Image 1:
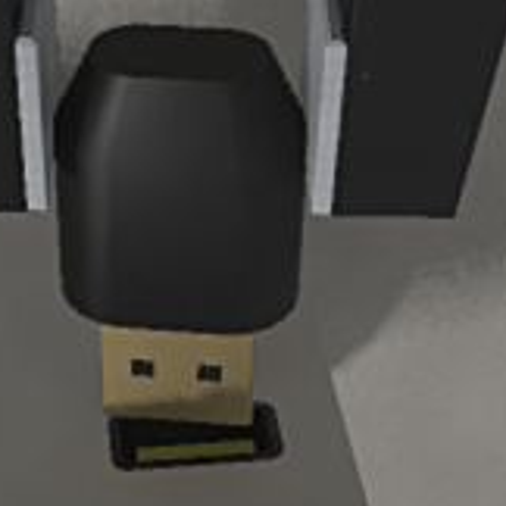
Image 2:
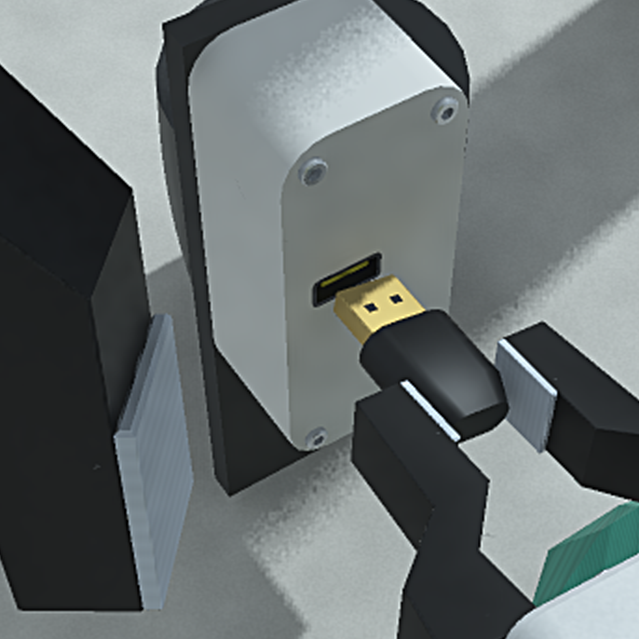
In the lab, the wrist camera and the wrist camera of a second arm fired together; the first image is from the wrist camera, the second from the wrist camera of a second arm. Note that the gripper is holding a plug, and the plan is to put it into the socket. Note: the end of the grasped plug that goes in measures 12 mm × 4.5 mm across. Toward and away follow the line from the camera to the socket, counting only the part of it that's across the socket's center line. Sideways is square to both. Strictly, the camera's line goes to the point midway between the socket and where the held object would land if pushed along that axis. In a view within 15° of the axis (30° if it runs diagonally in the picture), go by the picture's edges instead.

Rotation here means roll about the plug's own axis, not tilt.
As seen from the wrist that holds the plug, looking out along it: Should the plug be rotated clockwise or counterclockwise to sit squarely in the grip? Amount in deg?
Counterclockwise, 5°

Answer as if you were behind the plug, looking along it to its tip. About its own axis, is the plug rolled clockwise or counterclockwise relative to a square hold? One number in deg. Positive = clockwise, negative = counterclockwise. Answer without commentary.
5

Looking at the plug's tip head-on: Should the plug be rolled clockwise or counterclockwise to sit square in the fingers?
Clockwise
